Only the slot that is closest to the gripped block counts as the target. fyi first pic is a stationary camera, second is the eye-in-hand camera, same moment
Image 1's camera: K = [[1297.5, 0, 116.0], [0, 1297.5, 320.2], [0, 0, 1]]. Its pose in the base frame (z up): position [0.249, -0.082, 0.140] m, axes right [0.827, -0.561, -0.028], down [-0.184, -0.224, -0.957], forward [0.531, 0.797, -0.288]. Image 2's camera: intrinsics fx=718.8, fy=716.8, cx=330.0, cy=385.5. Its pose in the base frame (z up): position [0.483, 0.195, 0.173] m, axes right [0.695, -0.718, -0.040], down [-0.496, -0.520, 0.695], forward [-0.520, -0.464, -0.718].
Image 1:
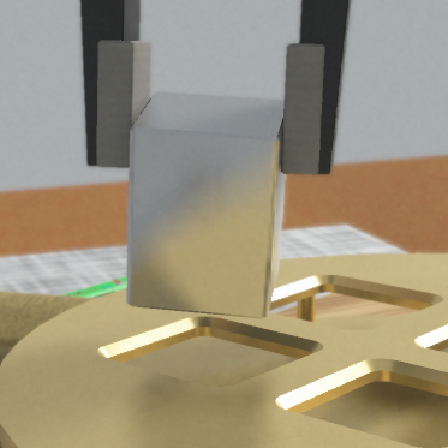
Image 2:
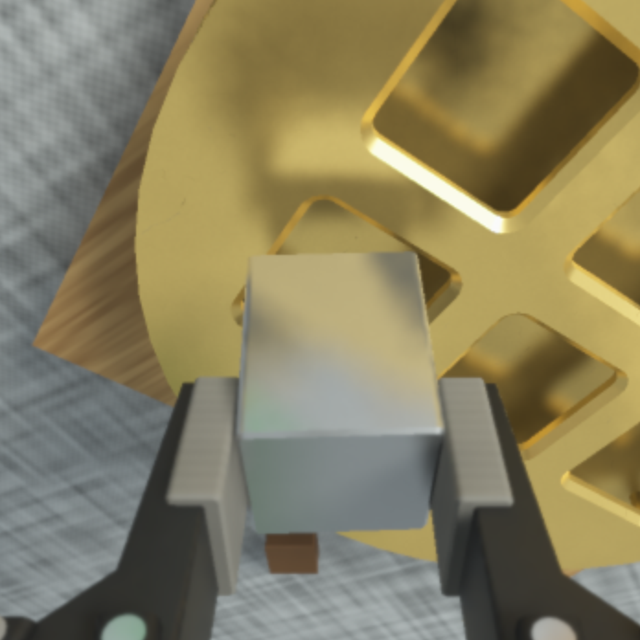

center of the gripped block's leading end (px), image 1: [205, 286]
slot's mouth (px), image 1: [210, 348]
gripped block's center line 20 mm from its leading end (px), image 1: [209, 201]
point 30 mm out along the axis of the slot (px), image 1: [209, 214]
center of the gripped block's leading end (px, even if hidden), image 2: [332, 311]
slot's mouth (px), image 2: [343, 299]
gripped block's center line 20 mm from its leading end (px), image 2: [336, 392]
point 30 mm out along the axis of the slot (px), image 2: [339, 400]
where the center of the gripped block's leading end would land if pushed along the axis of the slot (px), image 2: [334, 274]
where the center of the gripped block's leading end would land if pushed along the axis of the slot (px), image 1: [205, 339]
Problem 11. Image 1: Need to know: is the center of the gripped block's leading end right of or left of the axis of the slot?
left
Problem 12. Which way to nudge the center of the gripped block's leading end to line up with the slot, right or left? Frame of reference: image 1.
right
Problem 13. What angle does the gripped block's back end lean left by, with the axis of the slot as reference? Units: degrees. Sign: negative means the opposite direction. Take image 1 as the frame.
-3
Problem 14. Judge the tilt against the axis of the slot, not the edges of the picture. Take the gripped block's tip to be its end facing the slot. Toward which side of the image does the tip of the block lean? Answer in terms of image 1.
Left
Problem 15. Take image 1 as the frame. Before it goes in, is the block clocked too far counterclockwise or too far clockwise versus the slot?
counterclockwise
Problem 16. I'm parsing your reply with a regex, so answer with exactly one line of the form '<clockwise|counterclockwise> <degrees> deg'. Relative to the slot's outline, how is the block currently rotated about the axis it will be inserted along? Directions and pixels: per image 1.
counterclockwise 33 deg
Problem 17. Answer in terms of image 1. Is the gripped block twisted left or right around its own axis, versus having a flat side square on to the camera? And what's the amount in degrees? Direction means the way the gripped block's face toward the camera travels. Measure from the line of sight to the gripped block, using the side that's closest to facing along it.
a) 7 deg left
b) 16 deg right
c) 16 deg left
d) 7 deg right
a
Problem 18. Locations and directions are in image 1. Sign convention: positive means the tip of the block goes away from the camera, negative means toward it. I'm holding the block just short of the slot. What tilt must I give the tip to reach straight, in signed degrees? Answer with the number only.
-7
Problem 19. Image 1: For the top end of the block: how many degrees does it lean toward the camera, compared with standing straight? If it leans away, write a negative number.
+7°
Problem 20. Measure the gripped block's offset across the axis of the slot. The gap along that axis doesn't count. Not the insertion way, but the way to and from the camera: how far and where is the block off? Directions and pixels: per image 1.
6.5 mm too far from the camera
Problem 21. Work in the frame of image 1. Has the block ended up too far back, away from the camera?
Yes
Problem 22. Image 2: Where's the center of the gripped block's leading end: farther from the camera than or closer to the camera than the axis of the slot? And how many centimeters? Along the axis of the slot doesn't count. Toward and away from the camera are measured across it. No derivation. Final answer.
0.62 cm closer
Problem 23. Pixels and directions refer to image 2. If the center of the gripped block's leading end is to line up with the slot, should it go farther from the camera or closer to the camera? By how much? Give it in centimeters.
0.62 cm farther
